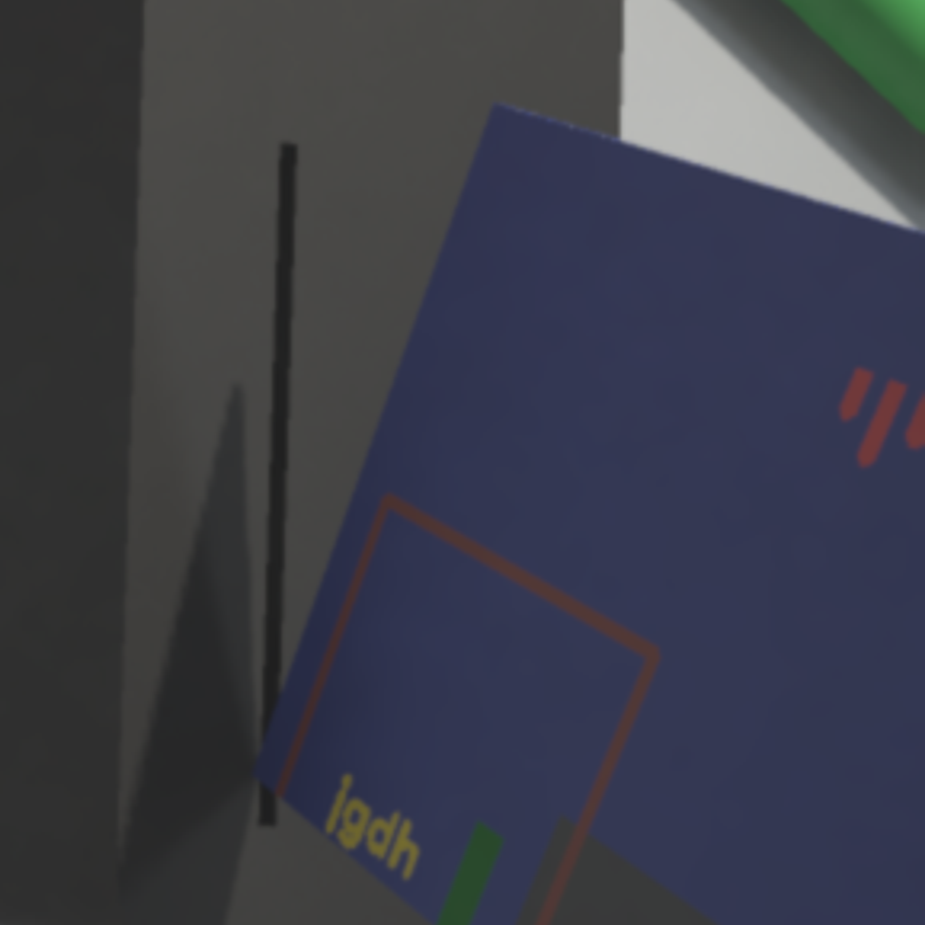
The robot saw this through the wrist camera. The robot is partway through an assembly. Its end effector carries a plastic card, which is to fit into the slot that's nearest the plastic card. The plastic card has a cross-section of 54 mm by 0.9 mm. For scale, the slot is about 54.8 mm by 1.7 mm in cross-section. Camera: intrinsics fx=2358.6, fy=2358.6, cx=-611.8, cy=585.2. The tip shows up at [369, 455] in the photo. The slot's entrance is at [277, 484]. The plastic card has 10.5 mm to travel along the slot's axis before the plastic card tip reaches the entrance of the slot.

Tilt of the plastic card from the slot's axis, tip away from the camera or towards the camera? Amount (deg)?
away, 7 degrees
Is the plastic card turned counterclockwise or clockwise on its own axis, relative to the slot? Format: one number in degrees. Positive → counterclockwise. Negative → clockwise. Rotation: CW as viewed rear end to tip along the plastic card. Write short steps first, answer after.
Across its tip, its midline runs from [260, 758] to [490, 122]
Matched to the slot, that would run from [277, 759] to [472, 119]
So it's rolled about 3° clockwise
Answer: -3
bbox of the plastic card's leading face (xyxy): [255, 121, 495, 758]
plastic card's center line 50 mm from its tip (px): [887, 743]
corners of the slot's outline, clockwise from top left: [279, 149], [297, 151], [276, 818], [258, 818]
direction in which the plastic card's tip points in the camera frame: [-0.21, -0.38, 0.90]
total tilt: 23 degrees
